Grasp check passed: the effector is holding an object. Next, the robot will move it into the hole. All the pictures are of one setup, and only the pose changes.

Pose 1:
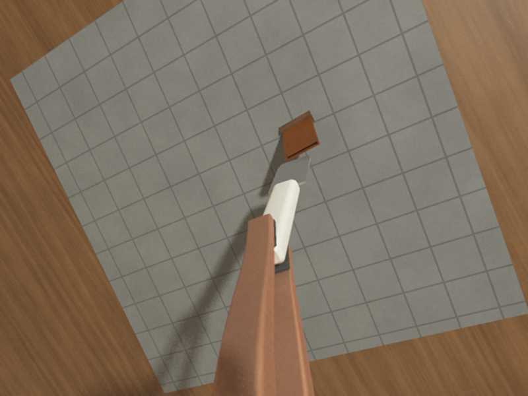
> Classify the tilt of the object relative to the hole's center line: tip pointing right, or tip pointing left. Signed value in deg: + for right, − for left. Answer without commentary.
9

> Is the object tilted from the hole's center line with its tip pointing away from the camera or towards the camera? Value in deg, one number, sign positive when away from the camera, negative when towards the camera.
8

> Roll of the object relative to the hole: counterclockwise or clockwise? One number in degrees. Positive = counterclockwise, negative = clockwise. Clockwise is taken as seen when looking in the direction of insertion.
-7

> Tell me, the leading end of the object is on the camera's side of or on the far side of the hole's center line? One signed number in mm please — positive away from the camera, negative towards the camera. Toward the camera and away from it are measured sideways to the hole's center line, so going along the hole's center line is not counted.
1.8
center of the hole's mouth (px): (302, 150)
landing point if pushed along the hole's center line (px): (294, 154)
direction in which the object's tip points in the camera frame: [0.19, -0.47, 0.86]

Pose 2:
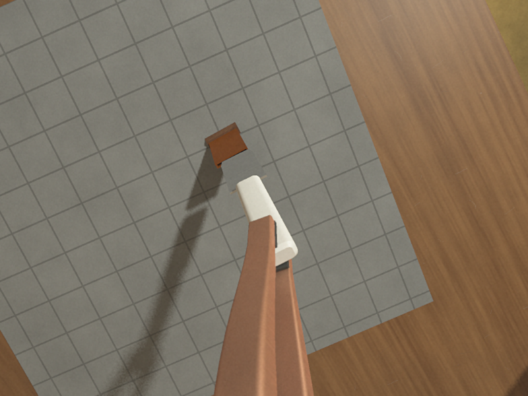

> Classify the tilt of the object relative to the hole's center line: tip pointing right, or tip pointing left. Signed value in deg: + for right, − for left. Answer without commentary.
0

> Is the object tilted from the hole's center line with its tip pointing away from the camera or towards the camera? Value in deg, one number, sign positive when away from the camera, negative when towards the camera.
0

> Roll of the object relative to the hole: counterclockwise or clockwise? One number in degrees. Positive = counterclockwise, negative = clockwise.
-3

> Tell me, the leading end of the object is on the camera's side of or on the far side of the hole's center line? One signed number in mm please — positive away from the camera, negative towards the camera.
-4.7
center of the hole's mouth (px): (232, 157)
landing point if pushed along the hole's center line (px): (233, 151)
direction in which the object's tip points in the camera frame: [-0.24, -0.49, 0.84]

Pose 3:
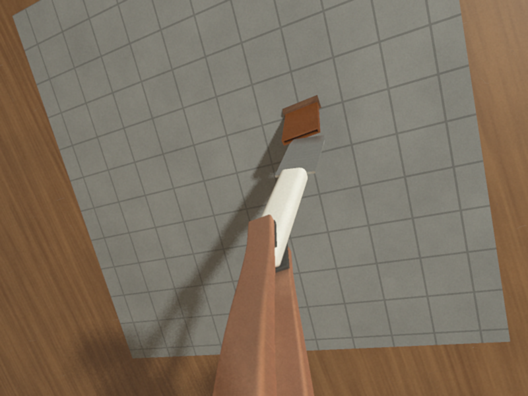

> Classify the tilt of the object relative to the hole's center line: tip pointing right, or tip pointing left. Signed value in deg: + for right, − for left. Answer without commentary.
10

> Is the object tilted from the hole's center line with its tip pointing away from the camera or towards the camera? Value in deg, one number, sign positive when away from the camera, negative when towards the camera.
-1

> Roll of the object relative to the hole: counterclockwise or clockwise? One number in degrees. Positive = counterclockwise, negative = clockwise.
-8

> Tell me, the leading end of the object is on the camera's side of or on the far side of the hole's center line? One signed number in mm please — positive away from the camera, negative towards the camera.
-0.1
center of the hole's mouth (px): (300, 136)
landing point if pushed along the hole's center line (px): (308, 136)
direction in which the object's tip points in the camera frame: [0.28, -0.60, 0.75]

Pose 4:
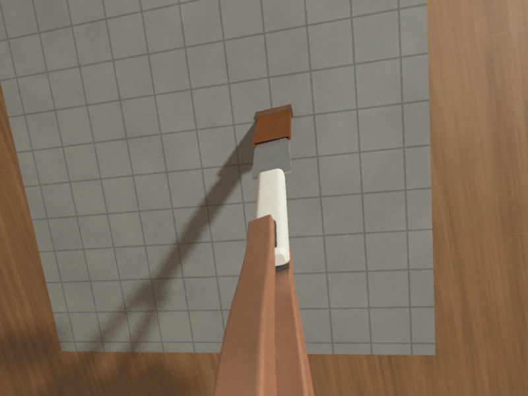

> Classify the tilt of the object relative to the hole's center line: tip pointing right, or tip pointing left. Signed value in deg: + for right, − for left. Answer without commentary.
-3

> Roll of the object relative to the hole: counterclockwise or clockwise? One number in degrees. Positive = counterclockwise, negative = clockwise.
2

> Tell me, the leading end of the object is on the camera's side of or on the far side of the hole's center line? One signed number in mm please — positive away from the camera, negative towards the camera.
0.0
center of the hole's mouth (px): (271, 141)
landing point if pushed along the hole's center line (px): (271, 141)
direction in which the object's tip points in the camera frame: [0.02, -0.58, 0.81]

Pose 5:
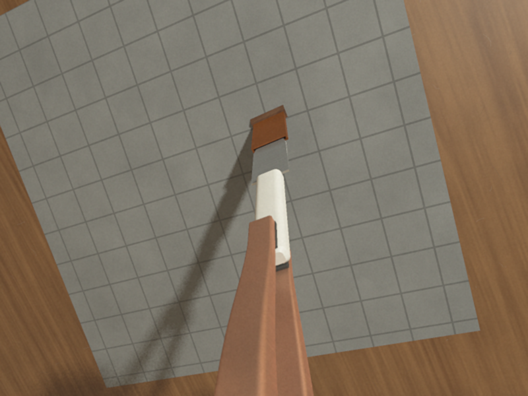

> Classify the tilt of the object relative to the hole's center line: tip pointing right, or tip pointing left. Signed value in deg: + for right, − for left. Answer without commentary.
0

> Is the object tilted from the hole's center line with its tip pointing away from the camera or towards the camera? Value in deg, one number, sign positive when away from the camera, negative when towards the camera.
0

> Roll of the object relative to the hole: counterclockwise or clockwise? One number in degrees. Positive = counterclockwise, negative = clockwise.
0

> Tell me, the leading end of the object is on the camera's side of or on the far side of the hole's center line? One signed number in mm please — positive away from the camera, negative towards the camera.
0.0
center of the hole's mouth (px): (269, 144)
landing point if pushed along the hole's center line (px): (269, 144)
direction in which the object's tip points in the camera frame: [0.01, -0.57, 0.82]

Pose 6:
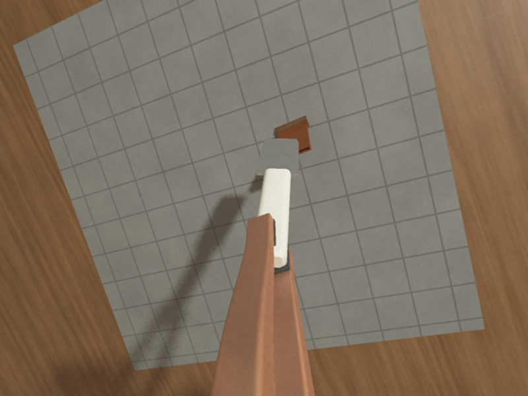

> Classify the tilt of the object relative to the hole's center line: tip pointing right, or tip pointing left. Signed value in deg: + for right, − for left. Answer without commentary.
3

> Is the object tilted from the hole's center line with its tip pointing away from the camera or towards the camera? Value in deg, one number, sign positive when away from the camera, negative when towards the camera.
-1

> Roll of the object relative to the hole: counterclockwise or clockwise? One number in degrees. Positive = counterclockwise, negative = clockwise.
-23

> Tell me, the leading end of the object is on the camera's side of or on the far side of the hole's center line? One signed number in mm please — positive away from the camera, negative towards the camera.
-23.2
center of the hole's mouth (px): (294, 153)
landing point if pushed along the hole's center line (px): (281, 129)
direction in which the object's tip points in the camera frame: [0.09, -0.60, 0.80]

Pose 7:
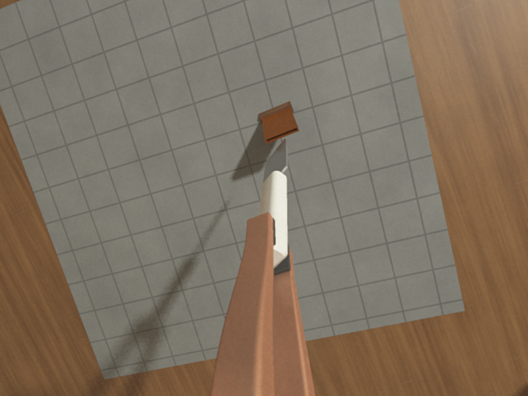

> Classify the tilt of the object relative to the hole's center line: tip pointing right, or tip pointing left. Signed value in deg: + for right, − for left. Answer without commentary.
5

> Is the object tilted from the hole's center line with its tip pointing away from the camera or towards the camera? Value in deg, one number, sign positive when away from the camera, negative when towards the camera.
2

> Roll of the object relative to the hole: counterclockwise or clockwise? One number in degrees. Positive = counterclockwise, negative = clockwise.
32

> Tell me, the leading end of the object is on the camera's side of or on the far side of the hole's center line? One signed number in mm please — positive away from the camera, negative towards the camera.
1.6
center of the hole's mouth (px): (281, 135)
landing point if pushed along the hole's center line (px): (274, 138)
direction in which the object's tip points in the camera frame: [0.05, -0.54, 0.84]

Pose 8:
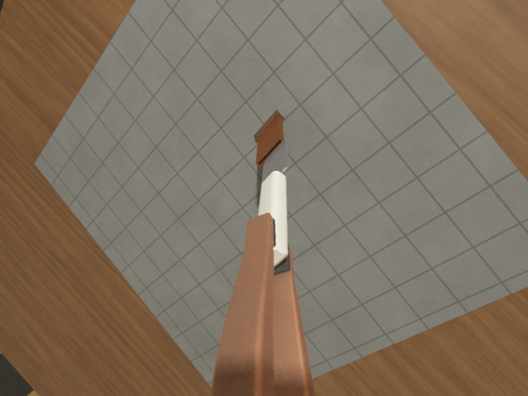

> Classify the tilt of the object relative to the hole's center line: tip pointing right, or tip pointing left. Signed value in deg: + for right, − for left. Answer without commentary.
1

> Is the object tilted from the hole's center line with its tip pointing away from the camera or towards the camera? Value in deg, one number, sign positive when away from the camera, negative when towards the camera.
1

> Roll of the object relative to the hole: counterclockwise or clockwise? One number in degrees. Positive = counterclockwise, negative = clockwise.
2

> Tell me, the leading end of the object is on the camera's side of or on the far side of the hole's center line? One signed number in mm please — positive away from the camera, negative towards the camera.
-4.5
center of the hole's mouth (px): (269, 153)
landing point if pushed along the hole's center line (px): (275, 147)
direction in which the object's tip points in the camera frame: [0.05, -0.54, 0.84]
